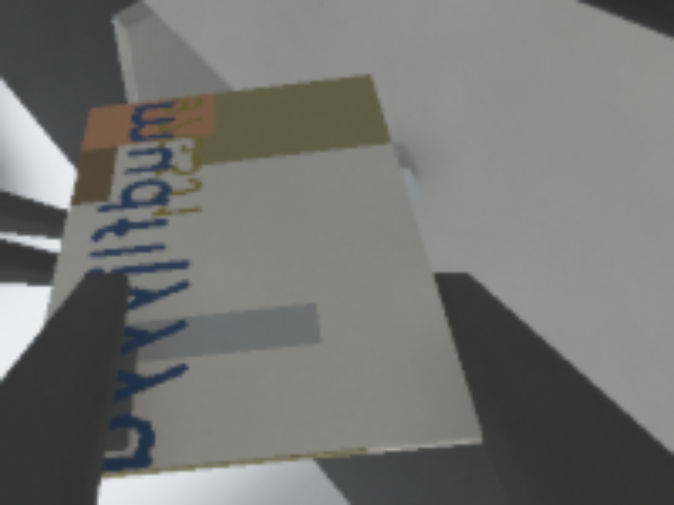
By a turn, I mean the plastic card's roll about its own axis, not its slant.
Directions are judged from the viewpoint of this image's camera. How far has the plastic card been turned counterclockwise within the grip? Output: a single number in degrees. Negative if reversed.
8

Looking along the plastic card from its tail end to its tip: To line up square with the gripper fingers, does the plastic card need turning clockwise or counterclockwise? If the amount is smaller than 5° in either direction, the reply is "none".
Clockwise

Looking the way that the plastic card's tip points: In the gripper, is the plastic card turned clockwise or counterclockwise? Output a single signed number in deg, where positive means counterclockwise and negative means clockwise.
8
